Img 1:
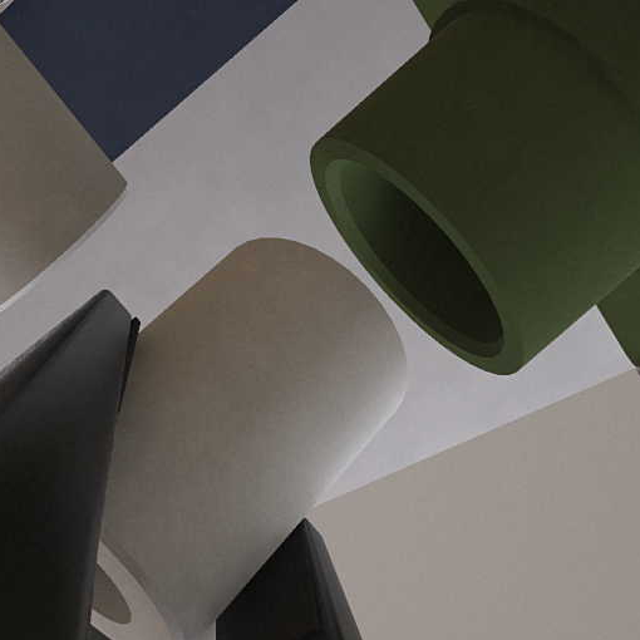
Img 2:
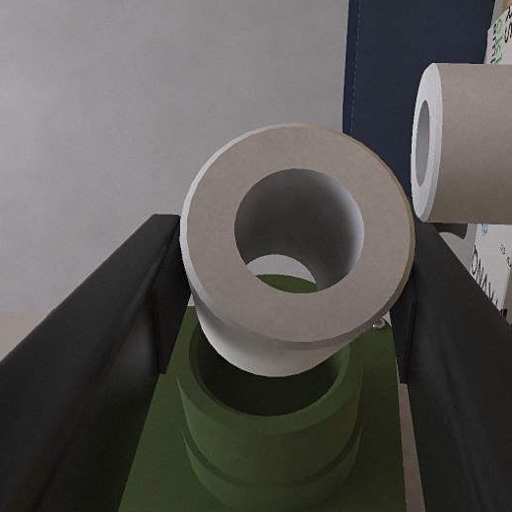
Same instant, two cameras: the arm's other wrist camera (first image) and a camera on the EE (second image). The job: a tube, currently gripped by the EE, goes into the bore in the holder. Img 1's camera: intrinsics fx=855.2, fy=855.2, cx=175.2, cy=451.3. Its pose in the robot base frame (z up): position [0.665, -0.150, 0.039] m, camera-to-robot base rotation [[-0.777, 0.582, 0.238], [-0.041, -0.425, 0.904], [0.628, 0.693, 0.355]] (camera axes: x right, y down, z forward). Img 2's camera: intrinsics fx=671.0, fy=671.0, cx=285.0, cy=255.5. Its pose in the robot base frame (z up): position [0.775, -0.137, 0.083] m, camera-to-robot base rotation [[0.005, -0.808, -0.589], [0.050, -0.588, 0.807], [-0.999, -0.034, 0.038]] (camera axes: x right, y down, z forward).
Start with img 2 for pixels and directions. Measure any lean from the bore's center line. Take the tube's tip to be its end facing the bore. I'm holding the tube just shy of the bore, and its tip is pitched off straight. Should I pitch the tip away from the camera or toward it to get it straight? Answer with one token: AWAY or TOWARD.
TOWARD
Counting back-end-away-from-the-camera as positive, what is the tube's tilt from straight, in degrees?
-27.7 degrees
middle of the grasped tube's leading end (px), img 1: (306, 337)
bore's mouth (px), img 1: (410, 262)
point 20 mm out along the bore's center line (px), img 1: (320, 340)
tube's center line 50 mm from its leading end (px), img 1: (106, 539)
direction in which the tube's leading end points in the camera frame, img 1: [0.64, -0.64, 0.42]
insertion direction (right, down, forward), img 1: [0.75, -0.66, -0.05]
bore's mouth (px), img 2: (269, 346)
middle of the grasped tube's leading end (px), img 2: (275, 296)
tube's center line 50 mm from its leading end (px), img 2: (295, 240)
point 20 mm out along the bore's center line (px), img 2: (267, 300)
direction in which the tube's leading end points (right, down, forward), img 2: [-0.08, 0.25, 0.97]
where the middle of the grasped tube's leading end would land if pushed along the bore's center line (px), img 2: (276, 346)
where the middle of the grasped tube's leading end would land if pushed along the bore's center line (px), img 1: (403, 252)
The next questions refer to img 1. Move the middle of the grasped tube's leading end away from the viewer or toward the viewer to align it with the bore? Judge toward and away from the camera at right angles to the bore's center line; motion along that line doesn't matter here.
away
